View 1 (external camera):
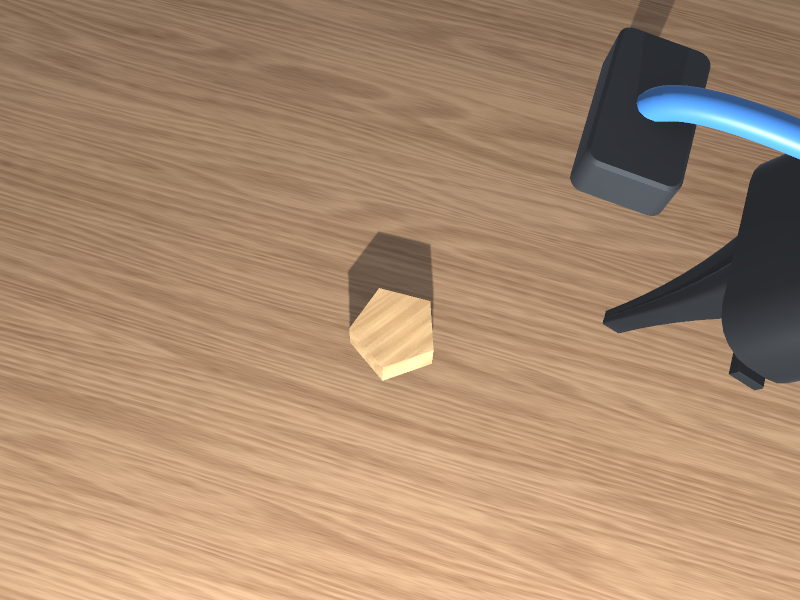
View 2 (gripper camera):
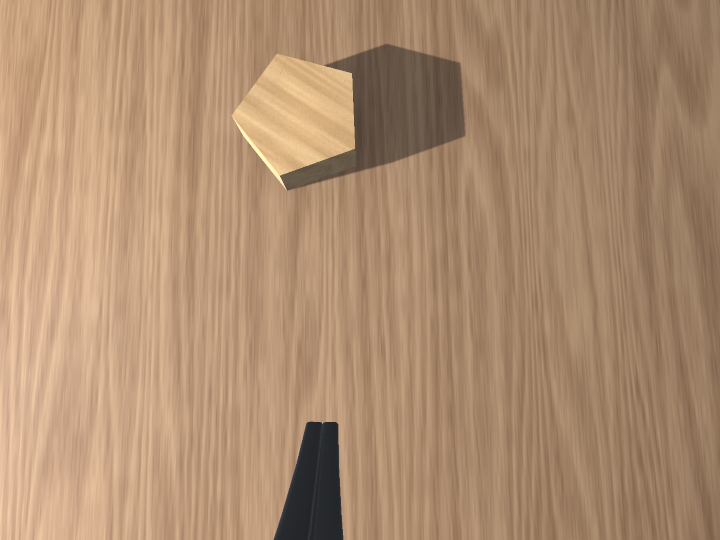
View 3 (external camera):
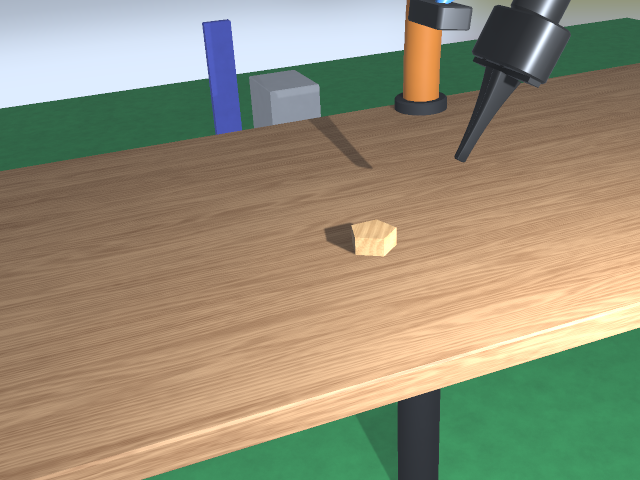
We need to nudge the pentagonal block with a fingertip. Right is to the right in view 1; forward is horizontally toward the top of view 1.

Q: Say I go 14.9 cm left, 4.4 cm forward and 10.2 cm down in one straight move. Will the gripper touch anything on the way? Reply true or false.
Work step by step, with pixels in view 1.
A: Path of the gripper's tip: (610, 322) to (338, 323)
Height above the table: 7.6 cm to -2.6 cm
After 10.9 cm, a finger hits the pentagonal block at (431, 322).
Answer: true
